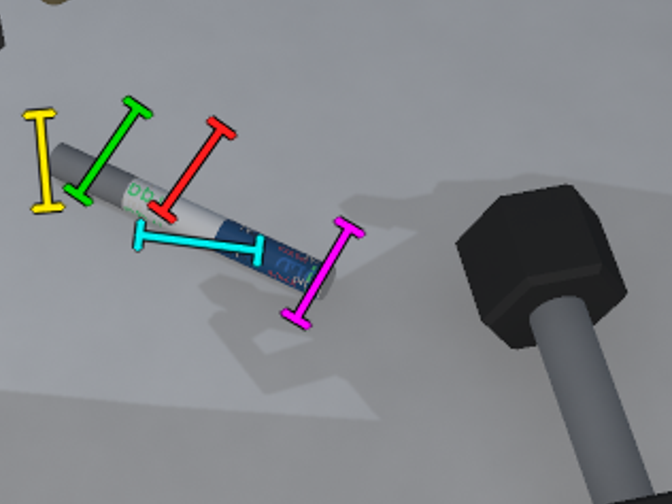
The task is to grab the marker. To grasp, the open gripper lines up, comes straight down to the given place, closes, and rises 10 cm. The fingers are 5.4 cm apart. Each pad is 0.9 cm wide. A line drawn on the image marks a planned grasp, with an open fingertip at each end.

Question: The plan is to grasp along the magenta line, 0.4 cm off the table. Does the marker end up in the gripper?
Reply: Yes
